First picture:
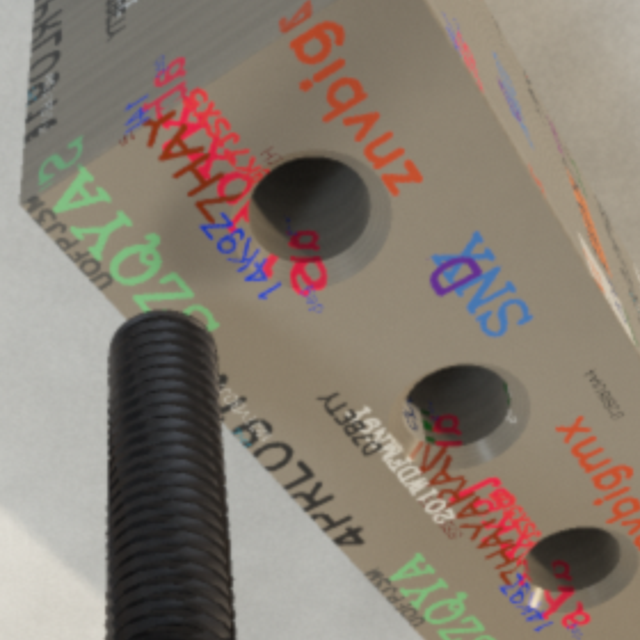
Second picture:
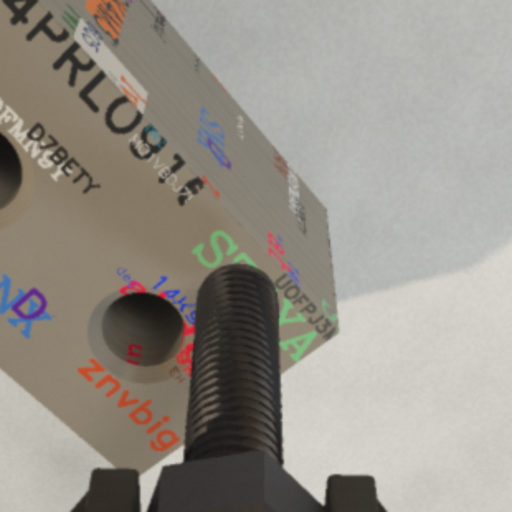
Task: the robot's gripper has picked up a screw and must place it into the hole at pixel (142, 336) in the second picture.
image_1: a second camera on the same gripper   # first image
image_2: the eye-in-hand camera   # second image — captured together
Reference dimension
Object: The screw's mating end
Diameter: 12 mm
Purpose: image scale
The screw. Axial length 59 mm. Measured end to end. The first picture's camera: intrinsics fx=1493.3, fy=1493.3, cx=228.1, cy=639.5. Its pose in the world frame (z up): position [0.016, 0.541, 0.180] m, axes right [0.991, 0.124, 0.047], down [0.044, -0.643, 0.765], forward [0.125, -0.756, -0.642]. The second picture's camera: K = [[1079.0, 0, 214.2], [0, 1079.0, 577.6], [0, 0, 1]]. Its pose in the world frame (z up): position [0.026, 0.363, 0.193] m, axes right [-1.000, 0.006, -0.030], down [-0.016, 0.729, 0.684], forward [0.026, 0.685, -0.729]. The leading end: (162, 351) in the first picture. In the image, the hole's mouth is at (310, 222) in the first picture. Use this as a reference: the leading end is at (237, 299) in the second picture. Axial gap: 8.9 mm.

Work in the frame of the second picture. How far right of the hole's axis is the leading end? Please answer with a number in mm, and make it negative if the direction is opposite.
13.7
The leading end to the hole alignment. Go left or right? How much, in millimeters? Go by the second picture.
Left, 13.7 mm
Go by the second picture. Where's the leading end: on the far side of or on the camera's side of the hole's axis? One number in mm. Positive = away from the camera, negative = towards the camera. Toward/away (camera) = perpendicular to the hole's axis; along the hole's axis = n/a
-13.0
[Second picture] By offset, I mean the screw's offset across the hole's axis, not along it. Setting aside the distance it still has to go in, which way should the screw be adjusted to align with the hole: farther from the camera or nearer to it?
Farther
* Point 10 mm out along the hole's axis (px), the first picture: (318, 279)
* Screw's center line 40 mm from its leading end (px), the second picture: (232, 470)
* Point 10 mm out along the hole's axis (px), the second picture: (137, 371)
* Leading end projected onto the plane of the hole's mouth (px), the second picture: (238, 270)
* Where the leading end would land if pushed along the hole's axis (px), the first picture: (161, 299)
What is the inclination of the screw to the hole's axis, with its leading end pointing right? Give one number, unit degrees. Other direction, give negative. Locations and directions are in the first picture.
0
